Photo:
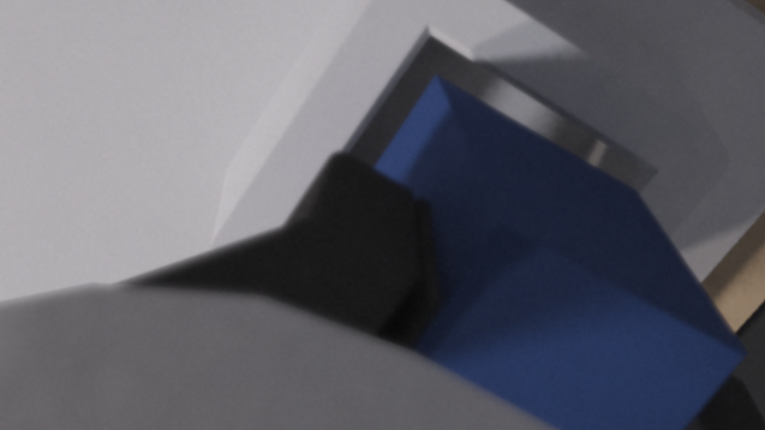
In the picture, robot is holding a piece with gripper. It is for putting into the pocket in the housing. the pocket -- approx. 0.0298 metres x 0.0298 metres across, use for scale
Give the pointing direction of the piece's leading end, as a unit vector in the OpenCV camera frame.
[-0.11, -0.48, 0.87]
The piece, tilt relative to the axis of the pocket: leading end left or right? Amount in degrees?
6.1° left
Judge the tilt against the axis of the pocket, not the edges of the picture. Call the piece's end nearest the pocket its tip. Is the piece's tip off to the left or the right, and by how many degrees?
The left, 6.1°
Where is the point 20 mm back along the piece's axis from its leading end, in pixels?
(503, 316)
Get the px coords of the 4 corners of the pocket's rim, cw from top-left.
(431, 37), (645, 172), (494, 356), (289, 241)
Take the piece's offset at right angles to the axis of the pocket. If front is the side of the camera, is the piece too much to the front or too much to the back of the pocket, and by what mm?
Too much to the back, 2.0 mm.
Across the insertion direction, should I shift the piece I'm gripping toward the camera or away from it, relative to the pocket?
I should shift it toward the camera.
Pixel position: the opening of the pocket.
(465, 207)
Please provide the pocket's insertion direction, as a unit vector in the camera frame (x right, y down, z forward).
[0.00, -0.49, 0.87]
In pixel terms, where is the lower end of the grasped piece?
(468, 231)
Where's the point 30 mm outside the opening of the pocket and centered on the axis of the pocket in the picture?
(485, 343)
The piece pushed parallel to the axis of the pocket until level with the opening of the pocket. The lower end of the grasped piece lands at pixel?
(467, 222)
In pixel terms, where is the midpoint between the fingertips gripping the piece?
(507, 328)
